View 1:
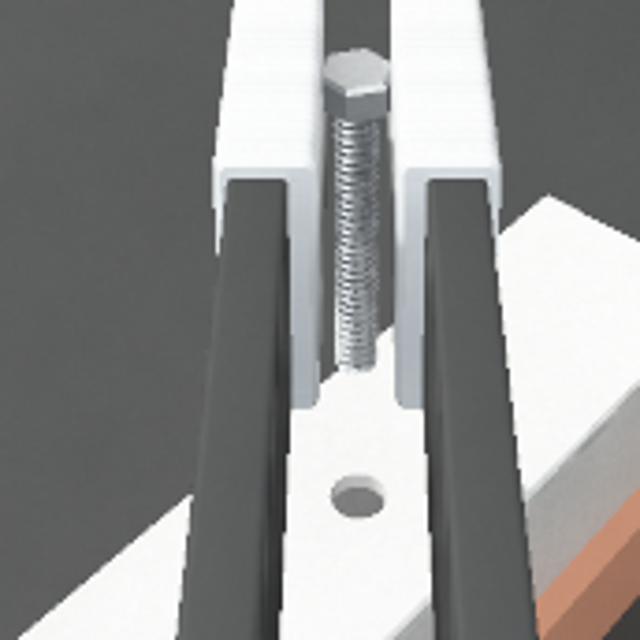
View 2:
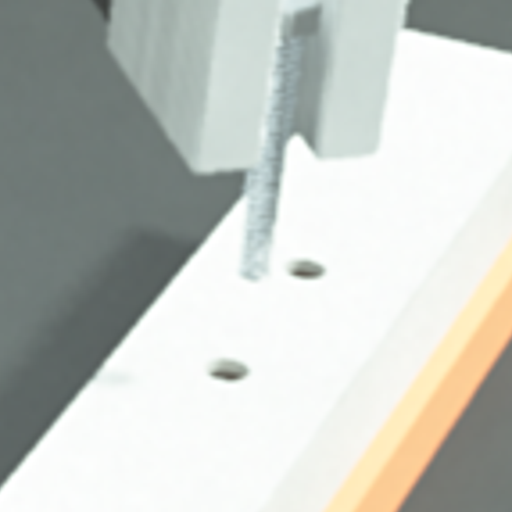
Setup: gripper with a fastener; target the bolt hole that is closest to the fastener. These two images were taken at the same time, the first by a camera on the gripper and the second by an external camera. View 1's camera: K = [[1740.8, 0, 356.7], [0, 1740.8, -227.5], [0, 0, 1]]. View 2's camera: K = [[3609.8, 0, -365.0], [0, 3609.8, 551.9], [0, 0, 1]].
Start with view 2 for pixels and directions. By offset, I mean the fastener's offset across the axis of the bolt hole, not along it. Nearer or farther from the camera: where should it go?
farther
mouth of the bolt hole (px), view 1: (358, 495)
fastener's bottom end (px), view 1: (356, 361)
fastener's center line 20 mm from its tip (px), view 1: (356, 189)
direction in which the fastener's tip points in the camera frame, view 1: [0.00, 0.91, 0.42]
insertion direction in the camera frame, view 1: [0.00, 0.91, 0.42]
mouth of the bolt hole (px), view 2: (227, 369)
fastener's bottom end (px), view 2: (253, 274)
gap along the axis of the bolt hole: 13.8 mm
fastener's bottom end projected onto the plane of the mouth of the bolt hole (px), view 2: (239, 384)
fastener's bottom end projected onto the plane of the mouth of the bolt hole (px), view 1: (355, 470)
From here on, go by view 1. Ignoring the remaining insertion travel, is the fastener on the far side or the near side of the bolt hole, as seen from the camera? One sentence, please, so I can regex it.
It is on the far side.
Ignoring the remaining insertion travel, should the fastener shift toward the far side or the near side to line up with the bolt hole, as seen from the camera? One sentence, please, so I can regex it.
It should shift toward the near side.
